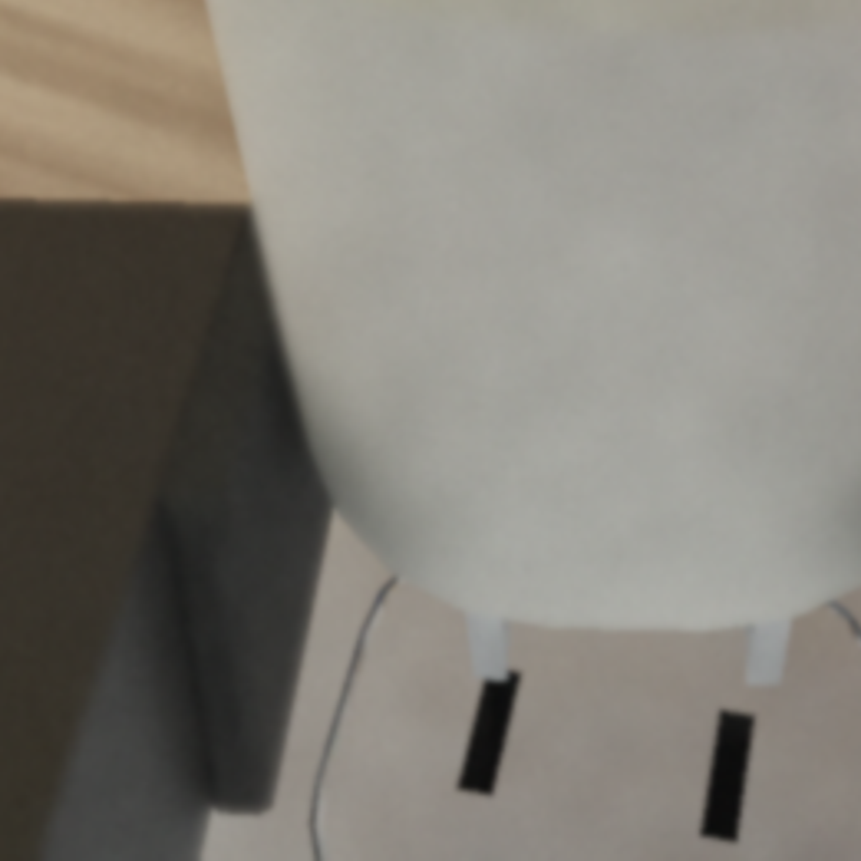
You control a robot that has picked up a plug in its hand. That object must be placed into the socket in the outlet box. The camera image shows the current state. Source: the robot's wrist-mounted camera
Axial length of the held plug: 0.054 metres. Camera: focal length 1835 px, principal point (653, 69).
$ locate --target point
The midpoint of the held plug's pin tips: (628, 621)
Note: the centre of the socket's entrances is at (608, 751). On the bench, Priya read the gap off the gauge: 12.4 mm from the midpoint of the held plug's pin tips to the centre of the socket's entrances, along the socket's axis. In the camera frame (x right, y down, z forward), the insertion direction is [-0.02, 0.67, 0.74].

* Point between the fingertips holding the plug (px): (634, 355)
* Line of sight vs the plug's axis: 25°
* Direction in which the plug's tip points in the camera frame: [-0.02, 0.67, 0.74]
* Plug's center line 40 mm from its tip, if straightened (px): (641, 57)
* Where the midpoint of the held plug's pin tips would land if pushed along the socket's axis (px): (626, 725)
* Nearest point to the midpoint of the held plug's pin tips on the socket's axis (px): (608, 649)
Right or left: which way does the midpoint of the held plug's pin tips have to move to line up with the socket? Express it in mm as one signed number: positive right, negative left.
-0.9
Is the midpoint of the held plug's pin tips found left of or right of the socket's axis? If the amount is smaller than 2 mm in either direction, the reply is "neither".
neither
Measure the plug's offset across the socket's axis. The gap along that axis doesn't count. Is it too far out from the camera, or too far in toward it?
Too far out from the camera, 1.4 mm.
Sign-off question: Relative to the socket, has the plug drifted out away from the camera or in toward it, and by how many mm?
Out away from the camera, 1.4 mm
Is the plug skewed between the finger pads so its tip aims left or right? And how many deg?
0°
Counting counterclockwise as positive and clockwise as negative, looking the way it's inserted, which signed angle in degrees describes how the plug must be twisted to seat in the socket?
-10°
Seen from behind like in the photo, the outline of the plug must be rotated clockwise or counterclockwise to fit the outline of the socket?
clockwise
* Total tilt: 0°
